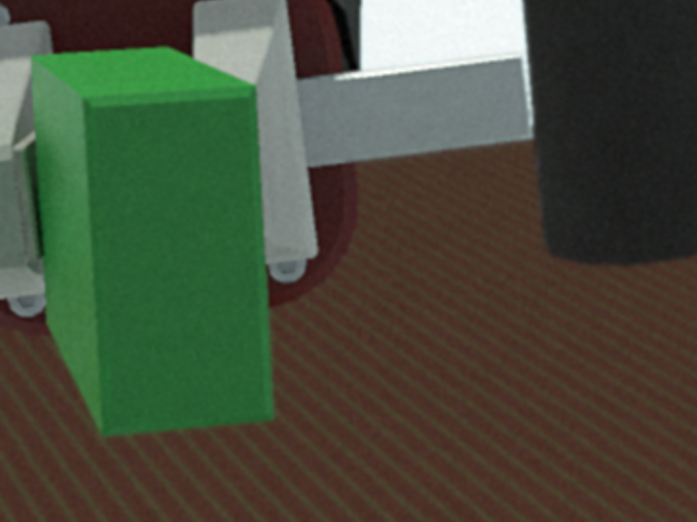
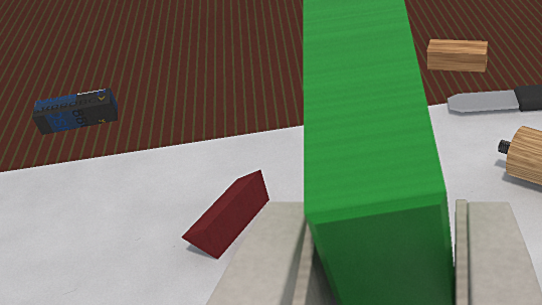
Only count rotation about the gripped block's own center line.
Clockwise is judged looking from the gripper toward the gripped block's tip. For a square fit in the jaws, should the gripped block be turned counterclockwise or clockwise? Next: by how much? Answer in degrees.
4 degrees clockwise
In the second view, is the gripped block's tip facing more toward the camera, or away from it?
away
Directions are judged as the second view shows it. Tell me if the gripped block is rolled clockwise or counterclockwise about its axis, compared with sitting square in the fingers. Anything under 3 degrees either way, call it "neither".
counterclockwise
